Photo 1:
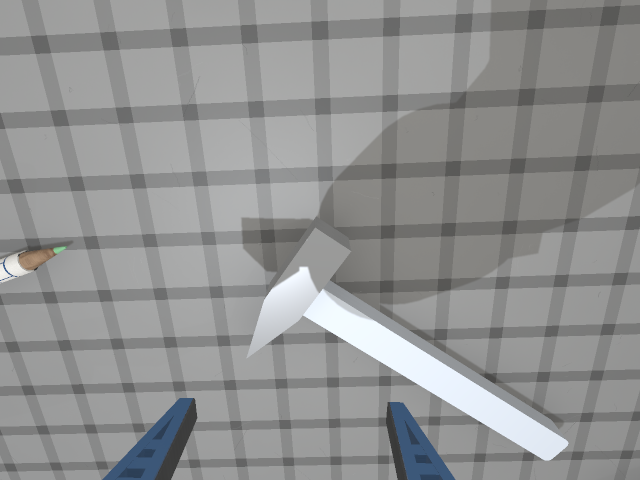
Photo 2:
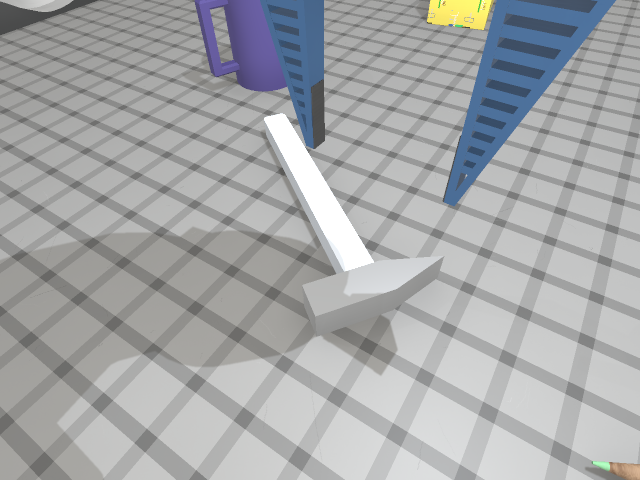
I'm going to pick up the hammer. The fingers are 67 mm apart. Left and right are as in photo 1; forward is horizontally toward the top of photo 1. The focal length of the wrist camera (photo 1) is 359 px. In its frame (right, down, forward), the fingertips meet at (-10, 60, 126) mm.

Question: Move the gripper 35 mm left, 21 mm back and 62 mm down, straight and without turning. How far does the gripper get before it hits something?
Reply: All the way

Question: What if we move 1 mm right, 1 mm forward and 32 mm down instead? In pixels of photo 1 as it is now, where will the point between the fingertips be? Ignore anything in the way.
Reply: (299, 351)

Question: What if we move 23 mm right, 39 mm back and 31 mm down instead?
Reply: (347, 426)

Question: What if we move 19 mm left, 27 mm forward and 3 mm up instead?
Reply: (229, 349)

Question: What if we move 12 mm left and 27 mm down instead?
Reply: (269, 360)
